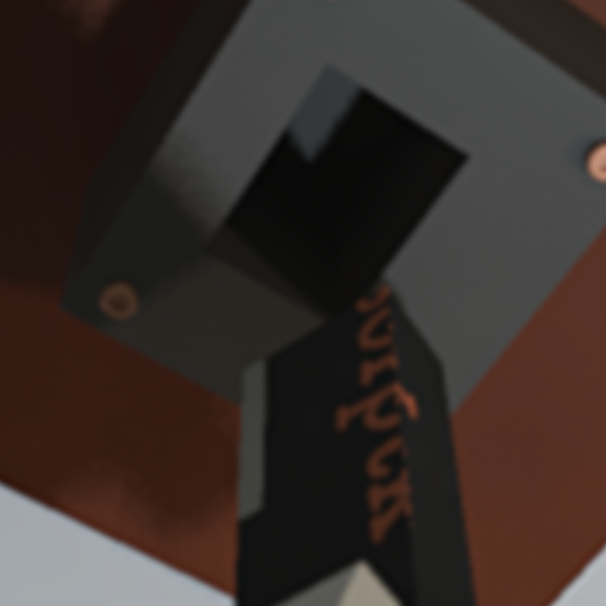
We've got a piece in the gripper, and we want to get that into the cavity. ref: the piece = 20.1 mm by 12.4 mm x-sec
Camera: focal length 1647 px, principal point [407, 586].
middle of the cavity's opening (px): [334, 204]
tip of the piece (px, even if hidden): [343, 363]
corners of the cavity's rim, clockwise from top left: [327, 62], [471, 156], [341, 330], [202, 250]
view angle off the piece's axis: 30 degrees
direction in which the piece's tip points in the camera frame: [-0.05, -0.61, 0.79]
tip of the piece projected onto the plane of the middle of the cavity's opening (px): [340, 307]
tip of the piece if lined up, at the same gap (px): [337, 256]
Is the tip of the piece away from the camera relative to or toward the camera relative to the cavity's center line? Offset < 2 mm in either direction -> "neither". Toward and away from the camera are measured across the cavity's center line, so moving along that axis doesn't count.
away
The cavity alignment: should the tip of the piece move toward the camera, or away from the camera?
toward
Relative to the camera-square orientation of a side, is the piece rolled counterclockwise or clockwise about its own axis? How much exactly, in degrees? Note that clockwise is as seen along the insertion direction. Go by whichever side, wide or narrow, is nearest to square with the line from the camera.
31 degrees counterclockwise
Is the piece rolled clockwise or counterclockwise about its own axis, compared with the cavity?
clockwise
